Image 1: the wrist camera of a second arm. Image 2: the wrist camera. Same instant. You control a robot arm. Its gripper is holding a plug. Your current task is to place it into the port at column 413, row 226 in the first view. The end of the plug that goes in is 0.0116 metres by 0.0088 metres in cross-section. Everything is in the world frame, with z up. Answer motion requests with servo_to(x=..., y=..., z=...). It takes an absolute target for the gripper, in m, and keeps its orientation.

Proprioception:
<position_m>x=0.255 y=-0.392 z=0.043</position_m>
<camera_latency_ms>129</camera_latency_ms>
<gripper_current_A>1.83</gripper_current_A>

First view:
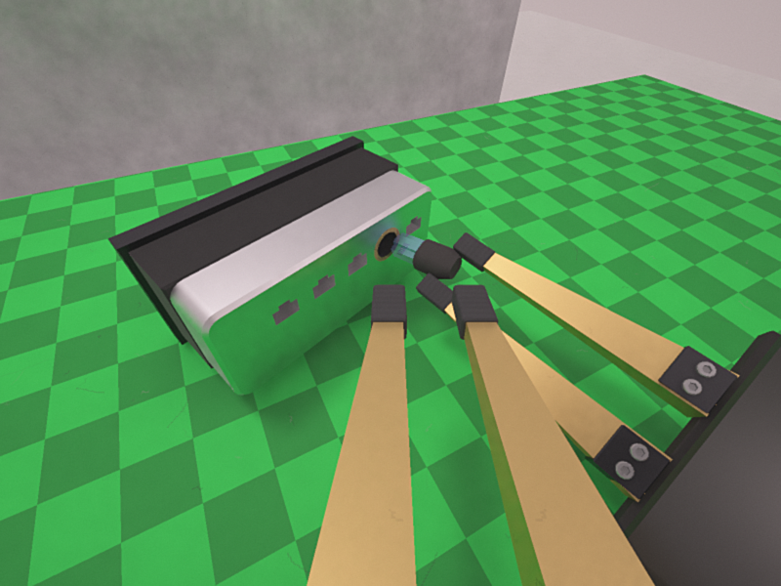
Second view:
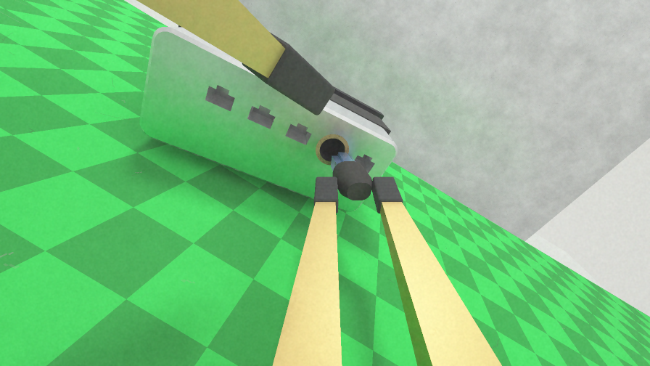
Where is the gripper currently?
x=0.255 y=-0.392 z=0.043
